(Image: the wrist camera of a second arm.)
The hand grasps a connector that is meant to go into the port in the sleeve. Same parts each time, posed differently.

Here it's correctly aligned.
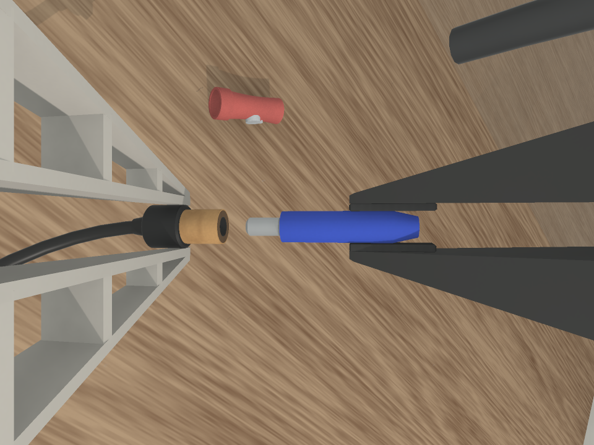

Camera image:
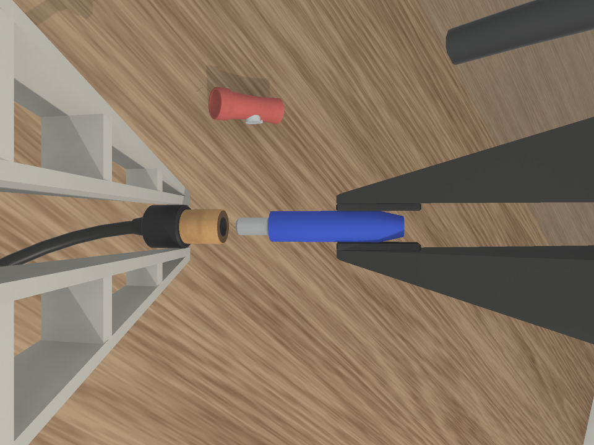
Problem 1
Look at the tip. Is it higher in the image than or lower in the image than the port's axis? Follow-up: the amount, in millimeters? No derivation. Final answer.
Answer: 0 mm
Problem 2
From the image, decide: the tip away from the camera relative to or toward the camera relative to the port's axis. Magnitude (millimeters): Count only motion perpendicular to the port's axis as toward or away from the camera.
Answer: away, 2 mm
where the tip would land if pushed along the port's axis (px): (225,226)
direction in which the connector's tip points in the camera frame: [-0.98, 0.00, 0.18]

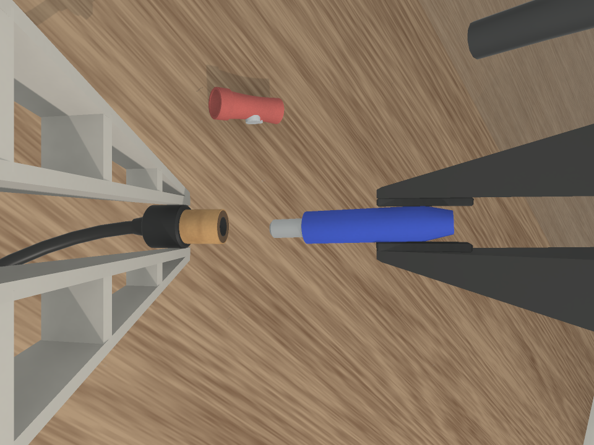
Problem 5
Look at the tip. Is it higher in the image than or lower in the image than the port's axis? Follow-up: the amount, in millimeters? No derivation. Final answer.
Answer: lower, 1 mm
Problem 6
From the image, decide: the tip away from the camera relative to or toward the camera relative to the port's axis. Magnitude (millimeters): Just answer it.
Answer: toward, 1 mm
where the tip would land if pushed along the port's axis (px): (221,228)
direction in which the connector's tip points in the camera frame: [-0.93, 0.04, 0.36]

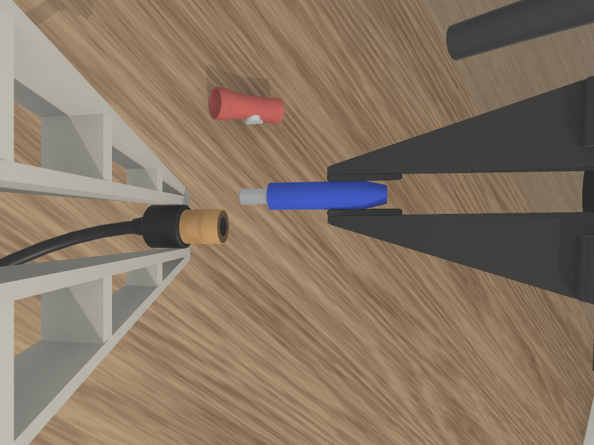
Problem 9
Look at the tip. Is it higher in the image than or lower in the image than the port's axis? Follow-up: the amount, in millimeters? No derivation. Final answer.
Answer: higher, 10 mm
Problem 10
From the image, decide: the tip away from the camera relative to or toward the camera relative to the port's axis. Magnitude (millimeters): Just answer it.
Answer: away, 16 mm
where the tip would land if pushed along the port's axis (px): (239,196)
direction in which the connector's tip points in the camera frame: [-0.98, 0.00, 0.20]
